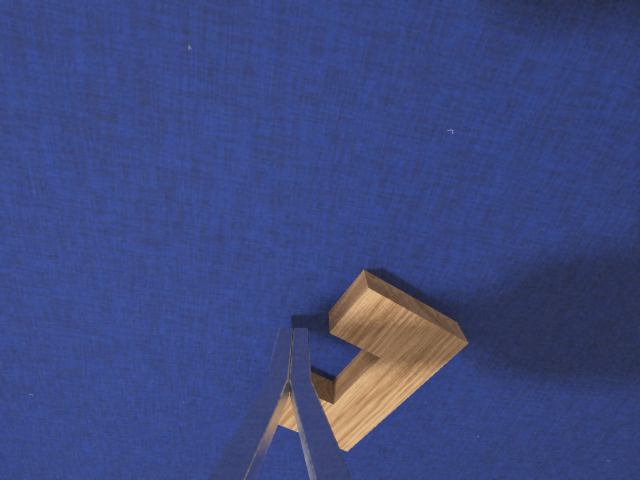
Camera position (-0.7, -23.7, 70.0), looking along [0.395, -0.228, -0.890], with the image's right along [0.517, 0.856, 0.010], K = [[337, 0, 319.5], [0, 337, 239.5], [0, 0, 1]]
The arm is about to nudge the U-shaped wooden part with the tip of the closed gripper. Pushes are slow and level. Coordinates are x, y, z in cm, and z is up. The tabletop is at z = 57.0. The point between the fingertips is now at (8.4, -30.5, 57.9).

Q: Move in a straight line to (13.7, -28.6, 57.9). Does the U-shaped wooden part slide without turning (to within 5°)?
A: Yes

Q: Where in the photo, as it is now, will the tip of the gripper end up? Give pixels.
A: (379, 388)

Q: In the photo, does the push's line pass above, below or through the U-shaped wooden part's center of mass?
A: Through it

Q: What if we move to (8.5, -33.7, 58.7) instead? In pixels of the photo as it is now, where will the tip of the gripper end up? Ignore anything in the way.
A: (237, 378)

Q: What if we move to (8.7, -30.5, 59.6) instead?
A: (295, 368)

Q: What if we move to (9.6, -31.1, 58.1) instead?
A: (297, 360)
